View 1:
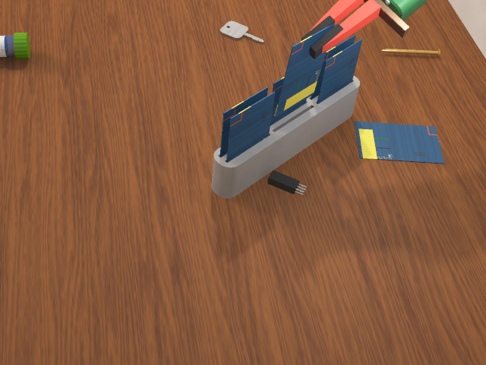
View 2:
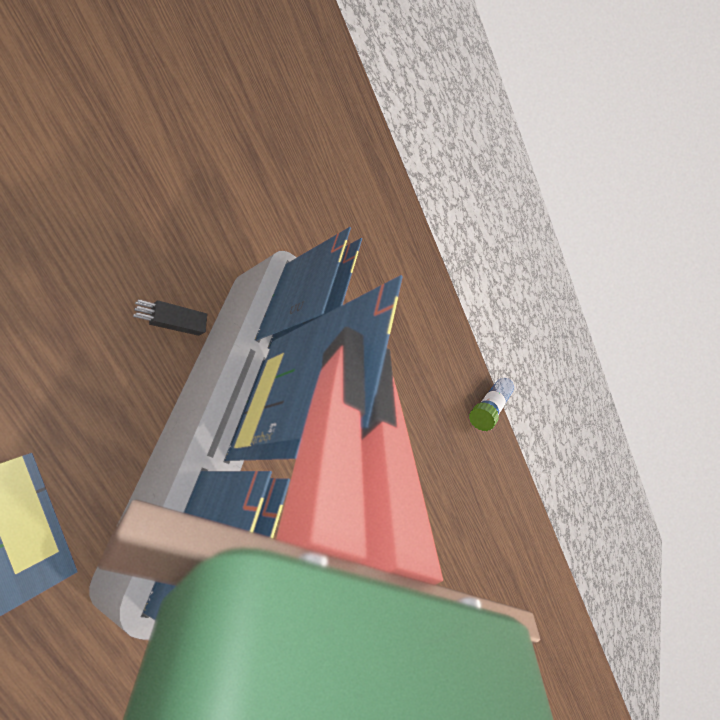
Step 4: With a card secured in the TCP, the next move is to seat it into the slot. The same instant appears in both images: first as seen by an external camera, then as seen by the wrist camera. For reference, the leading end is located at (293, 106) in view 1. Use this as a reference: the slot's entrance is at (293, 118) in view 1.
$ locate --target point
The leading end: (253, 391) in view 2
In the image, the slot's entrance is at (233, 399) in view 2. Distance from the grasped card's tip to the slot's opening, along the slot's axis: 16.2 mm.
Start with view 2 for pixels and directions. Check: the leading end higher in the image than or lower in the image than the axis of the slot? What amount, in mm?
1.6 mm higher

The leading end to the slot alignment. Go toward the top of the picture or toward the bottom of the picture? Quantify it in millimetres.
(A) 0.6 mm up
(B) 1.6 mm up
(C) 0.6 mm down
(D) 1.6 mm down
D

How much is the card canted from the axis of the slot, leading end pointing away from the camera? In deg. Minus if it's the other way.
4

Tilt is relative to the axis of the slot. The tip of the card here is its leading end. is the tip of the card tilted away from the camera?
yes

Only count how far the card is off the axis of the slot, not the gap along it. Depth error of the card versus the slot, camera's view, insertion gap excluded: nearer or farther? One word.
farther

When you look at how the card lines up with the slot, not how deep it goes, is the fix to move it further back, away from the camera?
No

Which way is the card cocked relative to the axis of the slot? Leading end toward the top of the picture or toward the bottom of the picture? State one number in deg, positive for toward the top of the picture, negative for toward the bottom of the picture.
-3

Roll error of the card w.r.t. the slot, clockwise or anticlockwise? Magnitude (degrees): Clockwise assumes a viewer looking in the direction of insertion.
0°
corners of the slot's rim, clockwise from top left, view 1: (272, 130), (311, 104), (314, 106), (274, 132)
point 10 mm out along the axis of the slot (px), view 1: (295, 110)
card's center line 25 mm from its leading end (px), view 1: (299, 86)
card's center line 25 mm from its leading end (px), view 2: (282, 381)
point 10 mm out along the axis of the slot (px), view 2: (244, 397)
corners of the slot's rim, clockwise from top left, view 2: (250, 348), (255, 351), (213, 458), (206, 455)
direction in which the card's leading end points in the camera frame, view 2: [-0.65, 0.23, 0.72]
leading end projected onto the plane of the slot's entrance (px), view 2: (235, 395)
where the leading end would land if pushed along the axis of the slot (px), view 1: (291, 119)
